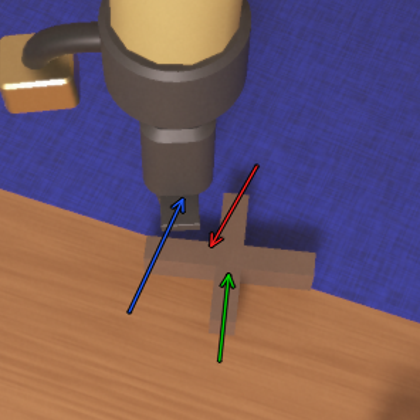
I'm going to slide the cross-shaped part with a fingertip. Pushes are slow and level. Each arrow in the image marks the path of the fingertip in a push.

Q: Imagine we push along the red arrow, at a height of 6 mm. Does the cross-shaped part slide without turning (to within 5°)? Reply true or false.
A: false
